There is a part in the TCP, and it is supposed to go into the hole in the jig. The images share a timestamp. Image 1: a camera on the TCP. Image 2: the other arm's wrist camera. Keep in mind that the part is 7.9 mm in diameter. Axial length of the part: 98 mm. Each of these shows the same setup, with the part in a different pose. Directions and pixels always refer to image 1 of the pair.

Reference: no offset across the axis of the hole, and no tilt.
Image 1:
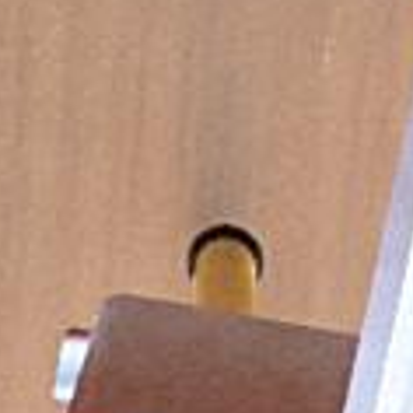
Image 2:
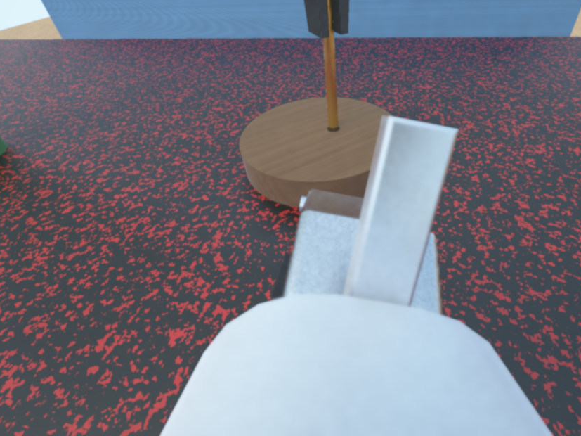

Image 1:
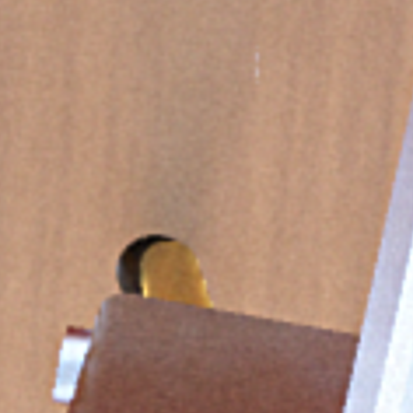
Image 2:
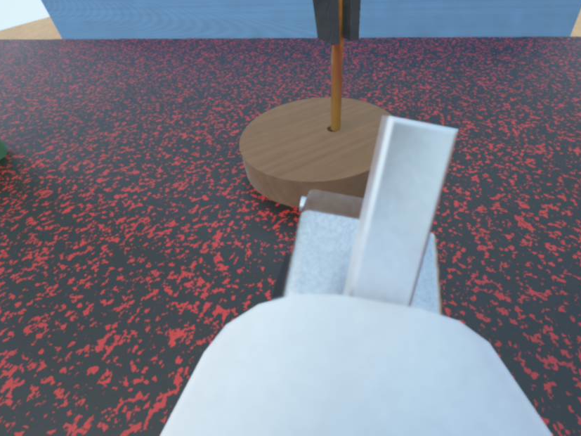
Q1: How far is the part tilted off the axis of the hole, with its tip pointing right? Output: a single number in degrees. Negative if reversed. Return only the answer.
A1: -6
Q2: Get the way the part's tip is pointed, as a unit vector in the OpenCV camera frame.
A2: [-0.11, -0.22, 0.97]

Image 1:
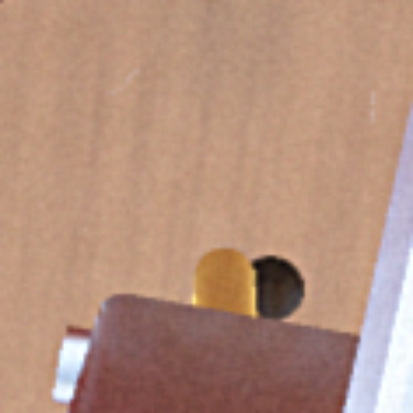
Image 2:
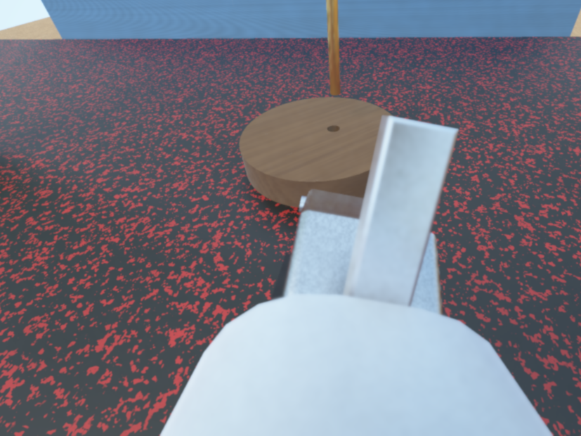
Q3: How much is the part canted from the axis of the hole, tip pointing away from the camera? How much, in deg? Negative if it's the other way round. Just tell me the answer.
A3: +1
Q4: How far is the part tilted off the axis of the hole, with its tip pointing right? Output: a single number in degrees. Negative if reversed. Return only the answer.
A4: 0
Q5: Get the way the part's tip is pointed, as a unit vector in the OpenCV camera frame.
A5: [0.00, -0.20, 0.98]

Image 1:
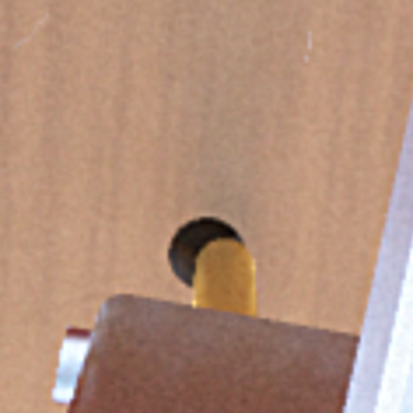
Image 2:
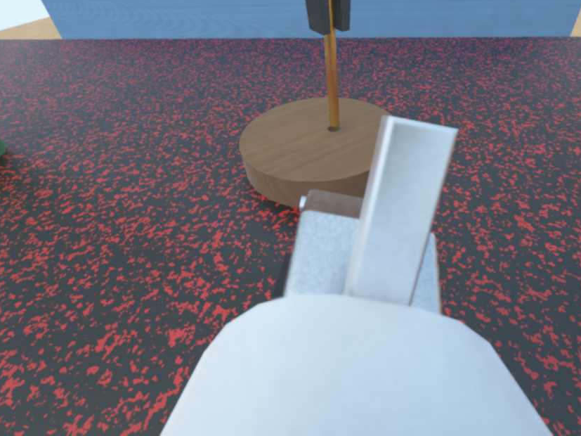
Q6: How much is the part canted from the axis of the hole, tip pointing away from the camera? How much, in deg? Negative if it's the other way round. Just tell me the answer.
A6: 0
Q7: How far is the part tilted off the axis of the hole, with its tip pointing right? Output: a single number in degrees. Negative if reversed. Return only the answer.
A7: 0
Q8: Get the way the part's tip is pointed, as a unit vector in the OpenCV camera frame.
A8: [0.00, -0.22, 0.98]
